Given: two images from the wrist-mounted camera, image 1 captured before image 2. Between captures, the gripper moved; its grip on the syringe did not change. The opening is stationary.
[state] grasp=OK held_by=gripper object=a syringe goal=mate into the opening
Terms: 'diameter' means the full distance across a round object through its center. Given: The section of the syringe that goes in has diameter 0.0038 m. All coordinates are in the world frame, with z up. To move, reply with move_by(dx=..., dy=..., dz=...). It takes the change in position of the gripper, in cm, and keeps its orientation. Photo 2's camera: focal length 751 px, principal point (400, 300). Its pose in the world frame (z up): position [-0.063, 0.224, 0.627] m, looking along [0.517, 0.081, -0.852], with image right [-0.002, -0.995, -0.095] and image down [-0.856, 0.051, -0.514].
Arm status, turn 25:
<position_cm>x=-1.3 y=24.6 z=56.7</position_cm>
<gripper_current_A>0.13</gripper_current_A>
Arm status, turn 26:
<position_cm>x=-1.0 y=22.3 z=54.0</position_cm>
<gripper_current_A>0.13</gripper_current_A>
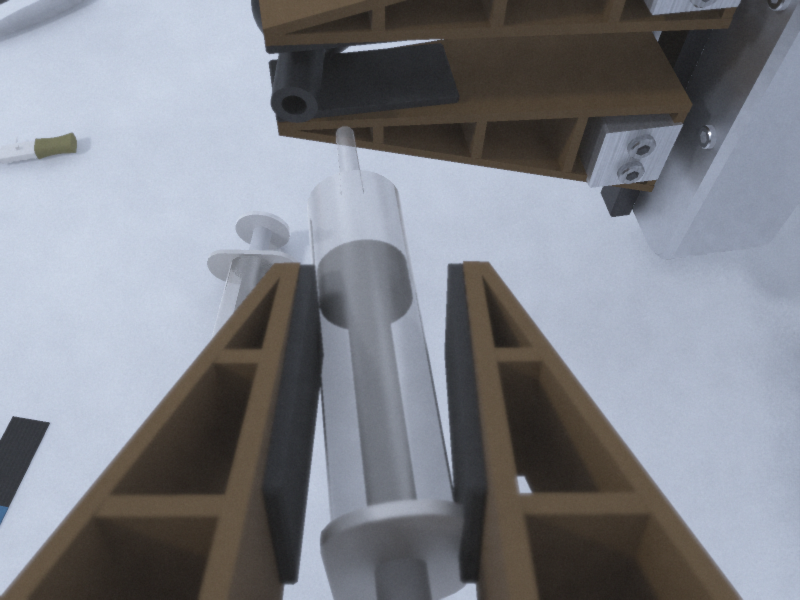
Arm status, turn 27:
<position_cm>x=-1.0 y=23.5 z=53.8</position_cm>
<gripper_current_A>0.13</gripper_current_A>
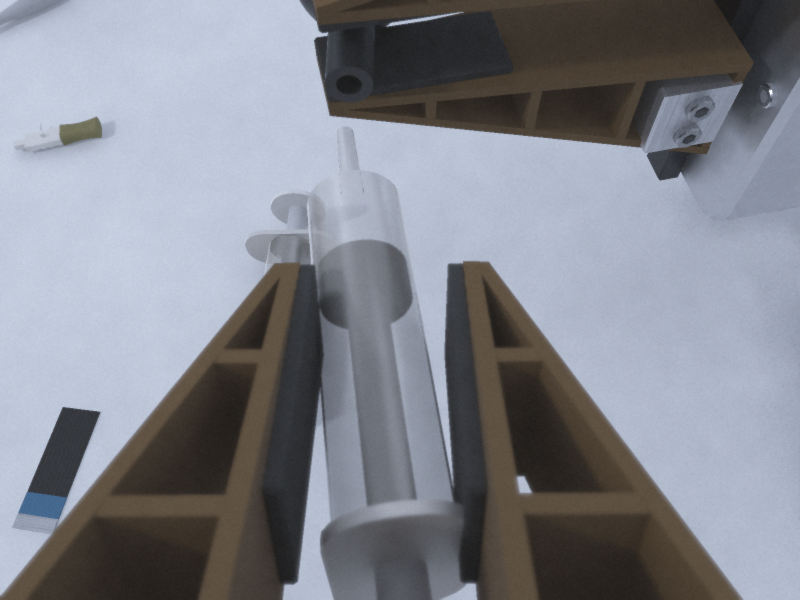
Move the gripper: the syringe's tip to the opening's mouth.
move_by(dx=1.0, dy=-0.1, dz=0.1)
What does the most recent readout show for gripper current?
0.13 A
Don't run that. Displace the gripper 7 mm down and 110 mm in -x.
move_by(dx=-11.0, dy=0.0, dz=-0.7)
